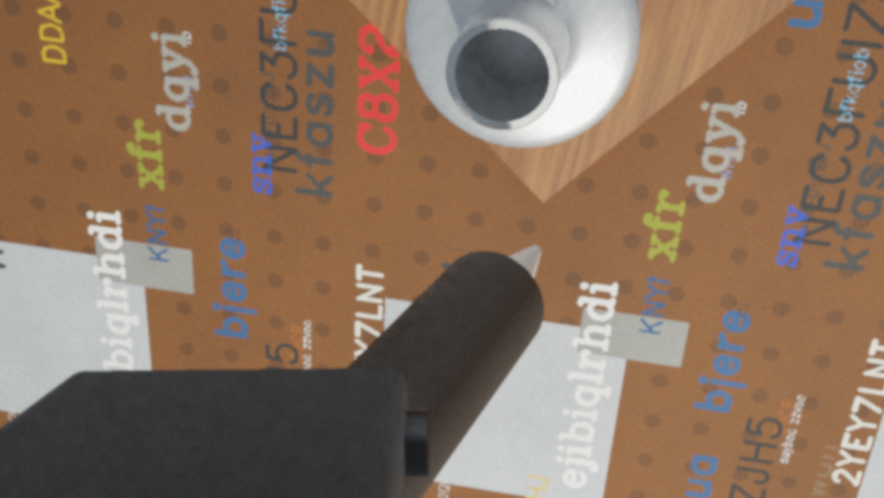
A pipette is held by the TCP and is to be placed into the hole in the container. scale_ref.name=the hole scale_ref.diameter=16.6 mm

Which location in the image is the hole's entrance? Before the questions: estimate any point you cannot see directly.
(501, 76)
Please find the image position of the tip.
(535, 250)
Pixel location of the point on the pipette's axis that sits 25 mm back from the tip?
(483, 311)
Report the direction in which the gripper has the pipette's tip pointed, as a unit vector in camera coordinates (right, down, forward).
[0.34, -0.36, 0.87]
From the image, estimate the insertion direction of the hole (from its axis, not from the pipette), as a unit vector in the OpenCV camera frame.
[0.14, -0.44, 0.89]
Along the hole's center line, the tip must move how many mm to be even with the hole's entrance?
14 mm
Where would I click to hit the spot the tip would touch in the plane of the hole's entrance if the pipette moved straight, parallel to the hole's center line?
(543, 216)
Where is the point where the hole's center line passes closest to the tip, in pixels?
(489, 101)
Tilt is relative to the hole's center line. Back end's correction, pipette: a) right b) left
a
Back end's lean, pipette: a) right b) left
b
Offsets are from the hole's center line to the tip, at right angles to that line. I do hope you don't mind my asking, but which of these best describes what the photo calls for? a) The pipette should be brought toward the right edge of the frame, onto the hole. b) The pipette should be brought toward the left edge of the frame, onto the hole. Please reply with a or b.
b
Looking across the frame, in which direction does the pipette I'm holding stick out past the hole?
To the right.
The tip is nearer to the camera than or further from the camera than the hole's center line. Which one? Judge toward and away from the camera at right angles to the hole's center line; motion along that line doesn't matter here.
Further
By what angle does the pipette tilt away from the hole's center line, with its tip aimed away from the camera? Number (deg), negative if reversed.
0
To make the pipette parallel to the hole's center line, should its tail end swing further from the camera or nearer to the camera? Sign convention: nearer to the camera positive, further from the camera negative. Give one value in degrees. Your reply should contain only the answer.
0
